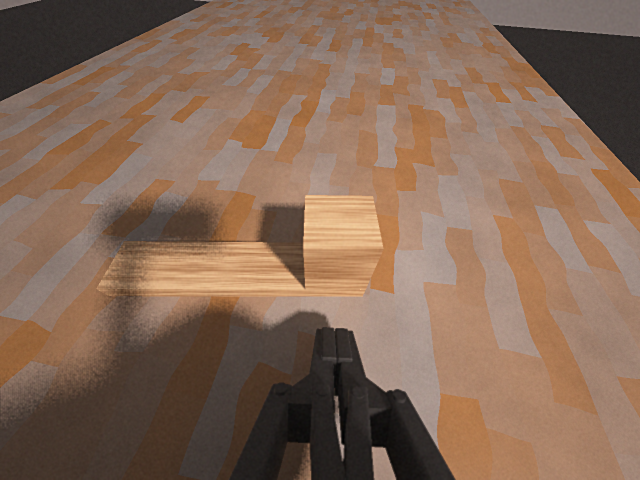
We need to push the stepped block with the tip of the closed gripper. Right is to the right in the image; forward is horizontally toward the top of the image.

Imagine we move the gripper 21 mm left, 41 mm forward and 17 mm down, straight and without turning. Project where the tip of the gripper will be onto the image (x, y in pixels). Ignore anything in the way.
[300, 287]

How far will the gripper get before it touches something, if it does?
About 18 mm

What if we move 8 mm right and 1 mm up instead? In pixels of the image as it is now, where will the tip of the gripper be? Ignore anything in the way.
[348, 343]
